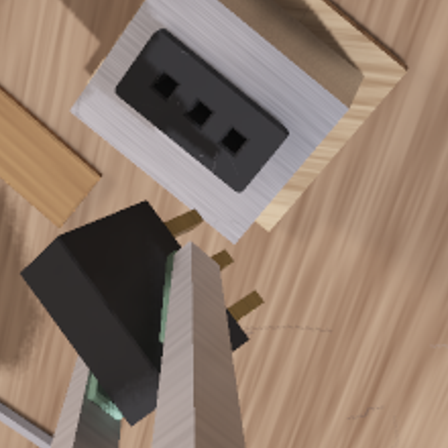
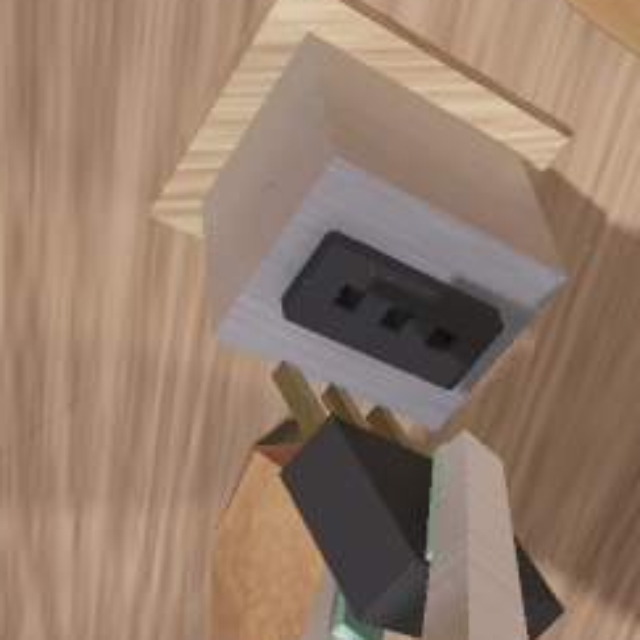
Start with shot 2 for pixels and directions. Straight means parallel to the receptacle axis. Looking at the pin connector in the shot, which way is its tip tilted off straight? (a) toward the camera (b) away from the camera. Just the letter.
a
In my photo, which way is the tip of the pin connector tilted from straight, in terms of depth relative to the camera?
Toward the camera
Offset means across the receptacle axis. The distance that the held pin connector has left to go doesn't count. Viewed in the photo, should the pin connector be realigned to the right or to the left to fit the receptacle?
Right
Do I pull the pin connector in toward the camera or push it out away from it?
Push it out away from the camera, 17.0 mm.
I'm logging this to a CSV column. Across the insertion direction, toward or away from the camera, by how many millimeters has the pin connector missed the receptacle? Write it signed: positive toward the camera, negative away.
17.0
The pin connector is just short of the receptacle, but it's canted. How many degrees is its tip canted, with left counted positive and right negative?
+15°
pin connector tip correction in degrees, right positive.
15
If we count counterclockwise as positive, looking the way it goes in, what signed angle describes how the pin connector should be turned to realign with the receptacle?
10°
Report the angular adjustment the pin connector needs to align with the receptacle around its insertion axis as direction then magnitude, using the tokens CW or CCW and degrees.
CCW 10
